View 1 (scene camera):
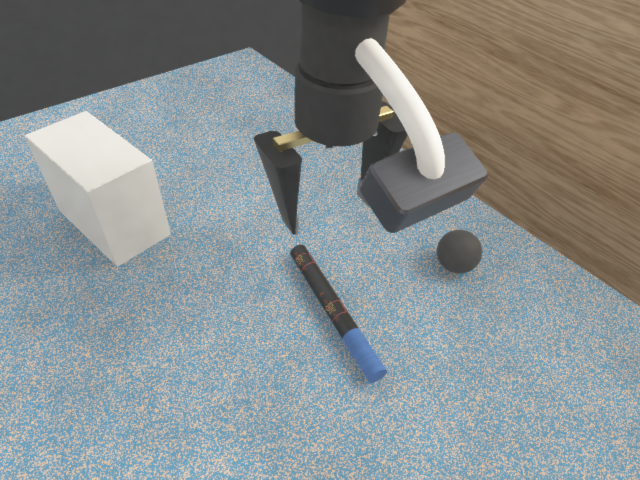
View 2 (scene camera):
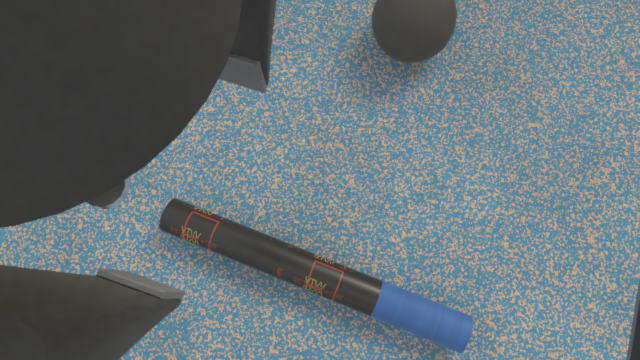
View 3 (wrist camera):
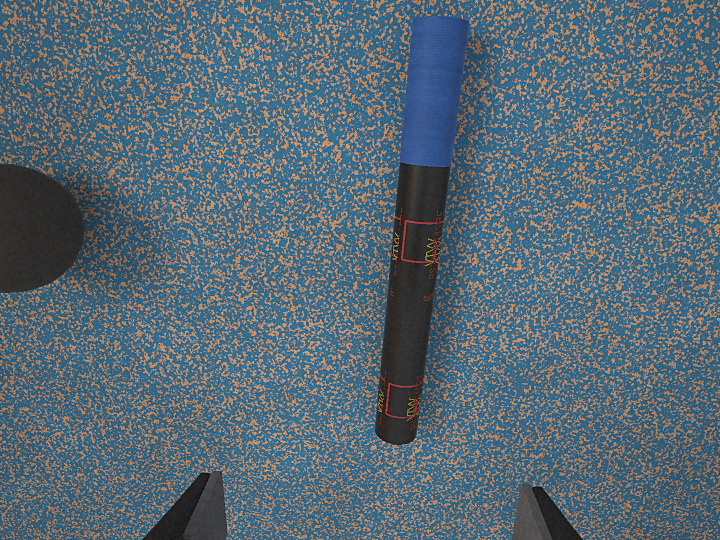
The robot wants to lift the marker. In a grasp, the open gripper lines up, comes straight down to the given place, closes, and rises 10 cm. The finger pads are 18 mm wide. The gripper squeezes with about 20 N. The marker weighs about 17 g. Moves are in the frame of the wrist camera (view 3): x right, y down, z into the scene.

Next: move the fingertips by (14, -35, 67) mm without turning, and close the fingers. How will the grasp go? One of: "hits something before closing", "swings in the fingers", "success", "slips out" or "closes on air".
success

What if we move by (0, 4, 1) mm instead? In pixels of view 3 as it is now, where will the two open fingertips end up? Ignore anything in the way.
(227, 515) and (512, 528)

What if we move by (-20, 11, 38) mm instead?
(193, 478) and (405, 487)

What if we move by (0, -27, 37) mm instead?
(260, 352) and (474, 360)
